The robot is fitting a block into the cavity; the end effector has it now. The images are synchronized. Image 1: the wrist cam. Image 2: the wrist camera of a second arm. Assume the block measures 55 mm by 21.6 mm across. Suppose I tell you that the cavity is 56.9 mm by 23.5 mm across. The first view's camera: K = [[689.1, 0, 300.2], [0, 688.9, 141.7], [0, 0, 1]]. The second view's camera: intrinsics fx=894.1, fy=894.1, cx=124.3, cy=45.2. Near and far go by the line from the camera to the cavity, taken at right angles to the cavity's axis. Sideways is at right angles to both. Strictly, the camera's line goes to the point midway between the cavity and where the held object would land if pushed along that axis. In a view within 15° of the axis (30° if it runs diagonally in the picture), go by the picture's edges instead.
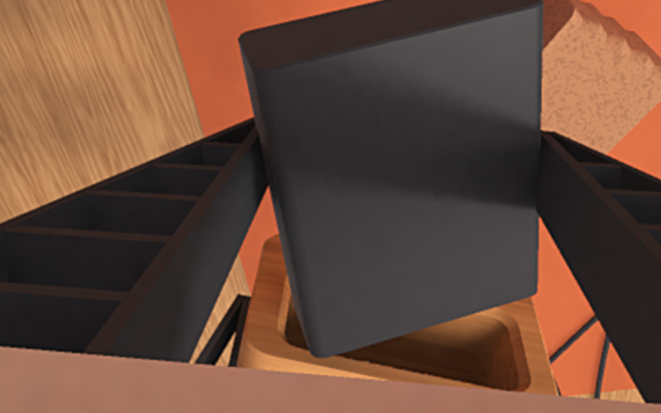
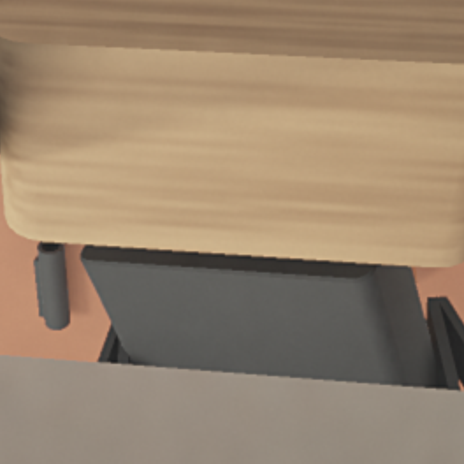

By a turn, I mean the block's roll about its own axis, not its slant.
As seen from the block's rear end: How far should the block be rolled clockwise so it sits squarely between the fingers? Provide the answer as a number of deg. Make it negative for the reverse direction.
20.1
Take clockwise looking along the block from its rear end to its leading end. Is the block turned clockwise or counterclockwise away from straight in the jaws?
Counterclockwise
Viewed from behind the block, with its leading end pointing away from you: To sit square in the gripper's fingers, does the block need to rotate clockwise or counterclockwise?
Clockwise
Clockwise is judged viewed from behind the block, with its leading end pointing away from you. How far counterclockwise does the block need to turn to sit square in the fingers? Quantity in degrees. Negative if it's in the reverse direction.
-20.1
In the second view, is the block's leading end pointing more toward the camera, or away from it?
Toward
